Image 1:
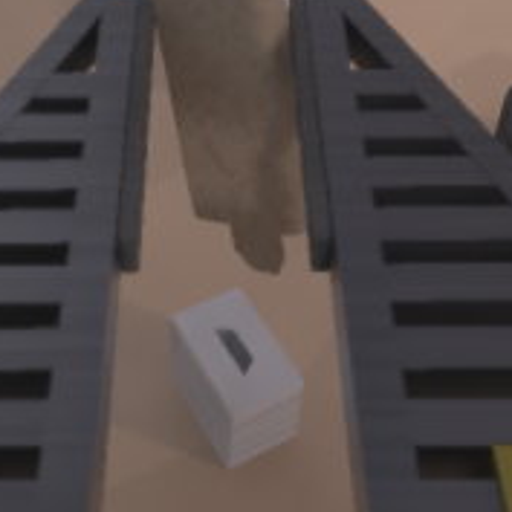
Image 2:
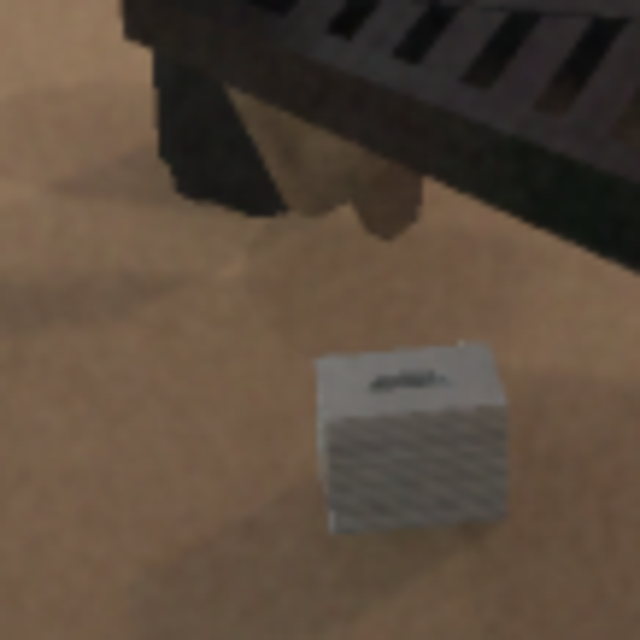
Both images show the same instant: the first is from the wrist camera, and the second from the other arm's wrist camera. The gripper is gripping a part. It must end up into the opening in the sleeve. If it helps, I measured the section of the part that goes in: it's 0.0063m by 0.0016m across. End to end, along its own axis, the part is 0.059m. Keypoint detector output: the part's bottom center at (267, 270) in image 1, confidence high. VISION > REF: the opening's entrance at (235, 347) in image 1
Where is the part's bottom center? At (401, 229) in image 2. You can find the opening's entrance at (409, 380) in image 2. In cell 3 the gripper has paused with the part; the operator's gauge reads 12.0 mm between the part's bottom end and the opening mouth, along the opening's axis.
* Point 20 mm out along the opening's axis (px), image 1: (246, 231)
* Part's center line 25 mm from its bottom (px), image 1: (228, 60)
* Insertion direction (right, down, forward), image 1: [-0.03, 0.79, 0.61]
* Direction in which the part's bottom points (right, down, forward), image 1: [0.18, 0.93, 0.33]
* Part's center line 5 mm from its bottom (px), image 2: (377, 180)
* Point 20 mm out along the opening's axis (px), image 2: (402, 158)
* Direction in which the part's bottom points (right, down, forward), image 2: [0.41, 0.76, 0.51]
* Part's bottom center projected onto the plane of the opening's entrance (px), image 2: (405, 359)
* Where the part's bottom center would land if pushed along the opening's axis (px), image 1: (259, 337)
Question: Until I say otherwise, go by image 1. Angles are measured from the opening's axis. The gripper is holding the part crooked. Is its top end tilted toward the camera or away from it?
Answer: away
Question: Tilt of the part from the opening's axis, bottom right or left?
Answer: Right
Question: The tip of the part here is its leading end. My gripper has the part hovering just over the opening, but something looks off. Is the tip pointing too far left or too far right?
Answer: Too far right.
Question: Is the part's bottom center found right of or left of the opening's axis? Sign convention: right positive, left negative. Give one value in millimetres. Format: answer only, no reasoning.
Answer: 2.6
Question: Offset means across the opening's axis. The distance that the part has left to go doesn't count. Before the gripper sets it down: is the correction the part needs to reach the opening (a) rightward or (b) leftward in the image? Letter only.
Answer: b
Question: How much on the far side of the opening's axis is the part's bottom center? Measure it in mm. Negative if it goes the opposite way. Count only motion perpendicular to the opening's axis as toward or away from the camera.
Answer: 1.7
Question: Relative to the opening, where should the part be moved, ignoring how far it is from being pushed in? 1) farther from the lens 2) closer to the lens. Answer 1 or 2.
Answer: 2
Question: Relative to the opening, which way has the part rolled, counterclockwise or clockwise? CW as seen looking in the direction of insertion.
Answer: Counterclockwise
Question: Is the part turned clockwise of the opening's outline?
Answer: No.
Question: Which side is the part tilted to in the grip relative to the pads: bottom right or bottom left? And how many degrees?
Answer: Right, 9 deg
